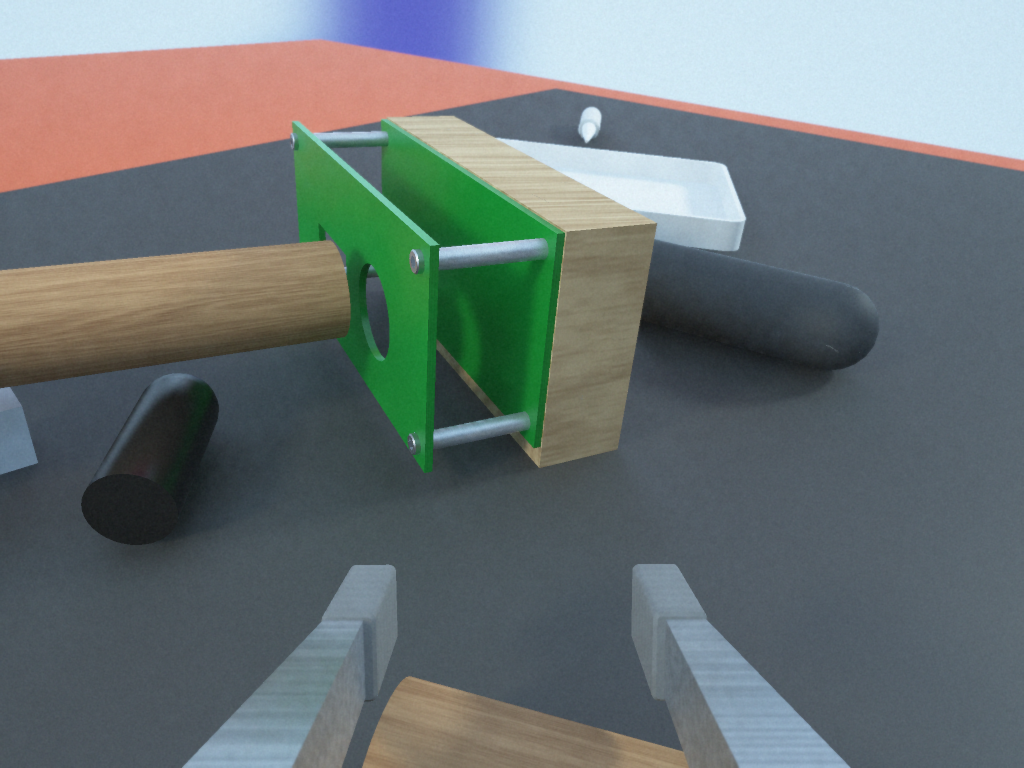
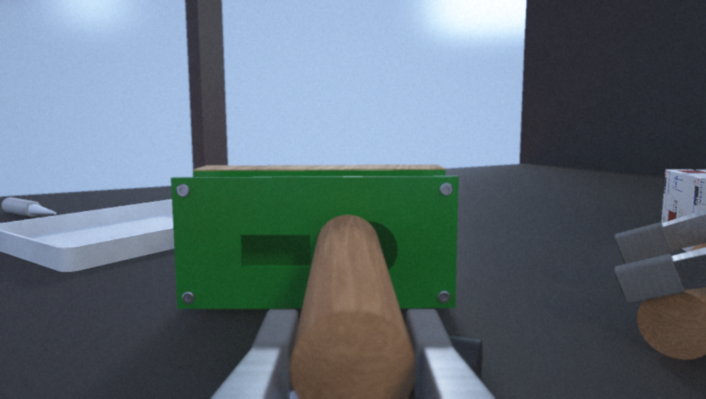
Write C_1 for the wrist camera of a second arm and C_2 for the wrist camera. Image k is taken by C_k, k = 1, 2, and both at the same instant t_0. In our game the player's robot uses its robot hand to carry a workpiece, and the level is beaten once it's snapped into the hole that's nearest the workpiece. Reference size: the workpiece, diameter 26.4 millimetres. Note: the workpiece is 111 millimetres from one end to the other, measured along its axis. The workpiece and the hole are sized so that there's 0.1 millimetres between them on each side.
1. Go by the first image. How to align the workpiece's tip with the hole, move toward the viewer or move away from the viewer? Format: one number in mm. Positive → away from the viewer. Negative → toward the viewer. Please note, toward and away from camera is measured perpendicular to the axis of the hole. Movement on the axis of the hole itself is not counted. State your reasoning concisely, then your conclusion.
The first image: tip at (335, 289), hole at (373, 312)
The second image: tip at (347, 245), hole at (367, 250)
Let g be the gap along the axis, d the offset away from the first image's camera, and s the offset downward in the first image
s ≈ -7.5 mm
In the first image it looks 9.2 mm out along the axis: 0.96 g + 0.28 d + 0.01 s = 9.2
In the second image it looks -8.1 mm across the axis (right is positive): -0.95 d + 0.3 s = -8.1
Solving: g = 7.9 mm, d = 6.2 mm
Answer: -6.2
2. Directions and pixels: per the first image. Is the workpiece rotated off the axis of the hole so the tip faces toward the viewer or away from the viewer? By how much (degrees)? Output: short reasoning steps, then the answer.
If it were straight, the workpiece would be seen about 76° from end-on
It's seen about 76° from end-on
Its tail end leans 76 - 76 = 0°
Answer: 0°
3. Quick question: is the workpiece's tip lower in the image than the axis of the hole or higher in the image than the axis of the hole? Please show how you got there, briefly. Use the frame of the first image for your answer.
Tip at (335, 289), hole at (373, 312)
Gap along the axis ≈ 7.8 mm
Pushed straight in, it lands at (363, 286)
Its miss has a component of 27.6 px toward the top of the picture
Scale that way ≈ 3.68 px/mm
Offset = 27.6 / 3.68 = 7.5 mm
Answer: higher
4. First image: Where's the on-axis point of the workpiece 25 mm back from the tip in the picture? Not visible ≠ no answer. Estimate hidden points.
(240, 300)
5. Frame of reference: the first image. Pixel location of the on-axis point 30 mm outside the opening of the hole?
(259, 327)
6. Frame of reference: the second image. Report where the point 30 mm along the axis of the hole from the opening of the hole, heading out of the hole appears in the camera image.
(370, 269)
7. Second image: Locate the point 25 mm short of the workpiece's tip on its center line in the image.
(348, 261)
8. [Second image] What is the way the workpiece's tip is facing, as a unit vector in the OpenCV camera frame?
[-0.01, -0.14, 0.99]
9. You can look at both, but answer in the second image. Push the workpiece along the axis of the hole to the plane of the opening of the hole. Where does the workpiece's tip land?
(347, 241)
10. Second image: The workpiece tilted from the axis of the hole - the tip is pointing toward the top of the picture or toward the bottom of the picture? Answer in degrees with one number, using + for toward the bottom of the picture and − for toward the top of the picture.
0
